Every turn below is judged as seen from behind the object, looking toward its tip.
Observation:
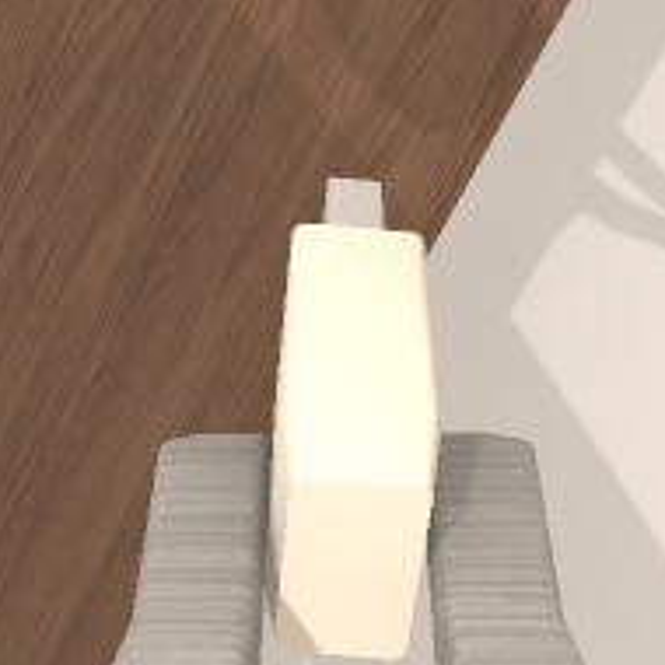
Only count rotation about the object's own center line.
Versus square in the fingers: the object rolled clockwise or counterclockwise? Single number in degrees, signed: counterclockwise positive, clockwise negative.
-6
